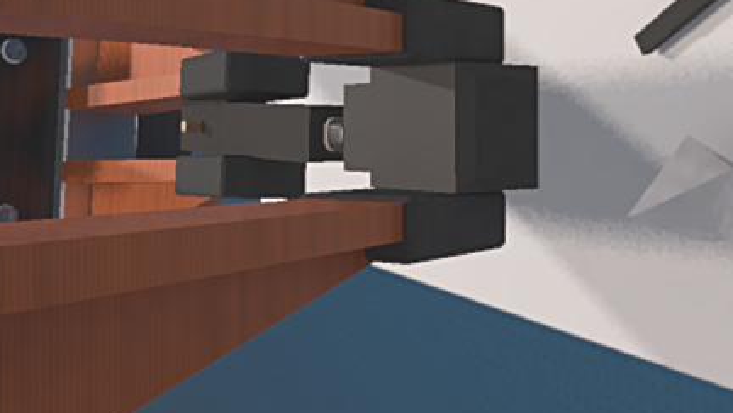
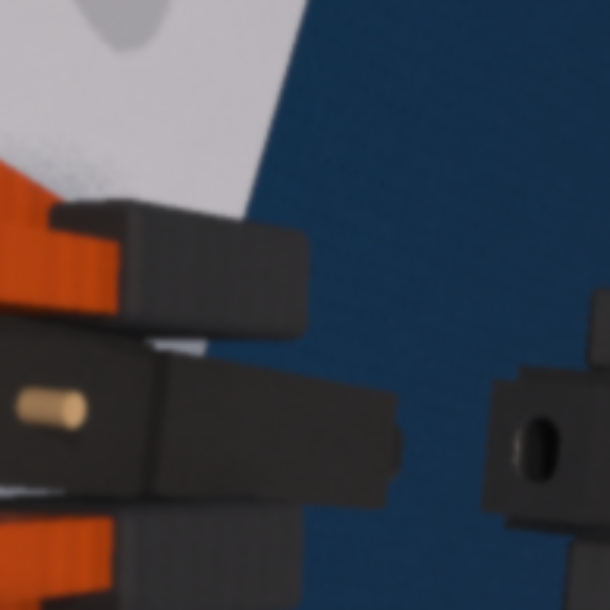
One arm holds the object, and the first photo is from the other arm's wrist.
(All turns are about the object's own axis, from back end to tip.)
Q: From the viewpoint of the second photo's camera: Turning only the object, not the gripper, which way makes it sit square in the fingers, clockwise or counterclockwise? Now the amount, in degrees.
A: counterclockwise, 4°
